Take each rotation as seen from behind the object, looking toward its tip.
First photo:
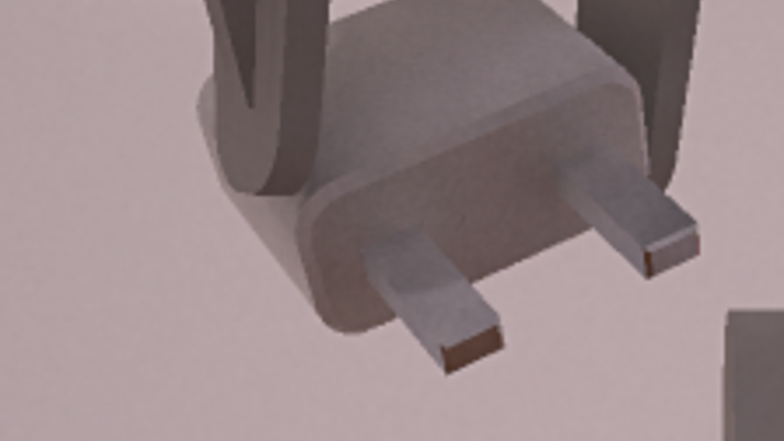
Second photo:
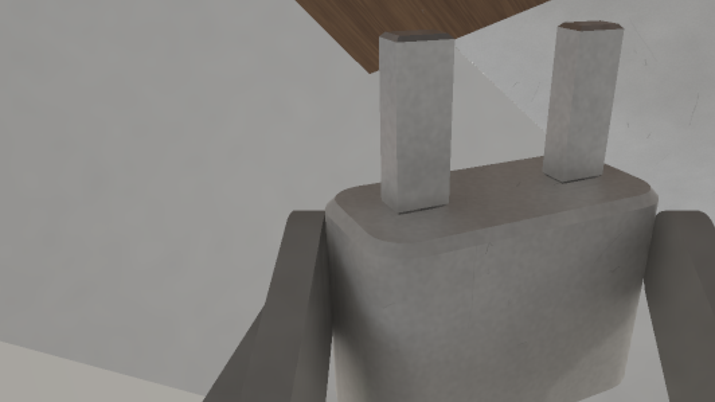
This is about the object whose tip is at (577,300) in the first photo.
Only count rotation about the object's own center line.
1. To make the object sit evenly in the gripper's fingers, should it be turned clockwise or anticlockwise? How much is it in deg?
Anticlockwise, 28.2 degrees

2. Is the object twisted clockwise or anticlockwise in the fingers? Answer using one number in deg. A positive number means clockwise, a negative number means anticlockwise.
28.2
